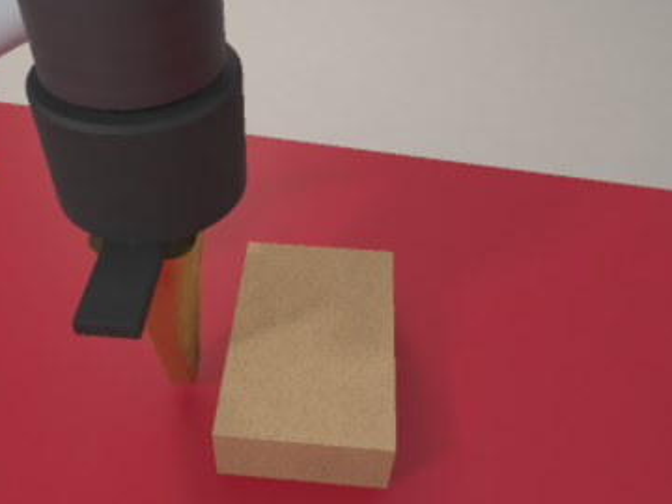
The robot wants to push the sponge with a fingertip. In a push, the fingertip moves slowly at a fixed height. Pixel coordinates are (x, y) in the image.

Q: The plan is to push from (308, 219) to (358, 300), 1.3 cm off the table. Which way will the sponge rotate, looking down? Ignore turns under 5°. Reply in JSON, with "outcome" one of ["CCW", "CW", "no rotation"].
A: {"outcome": "CW"}
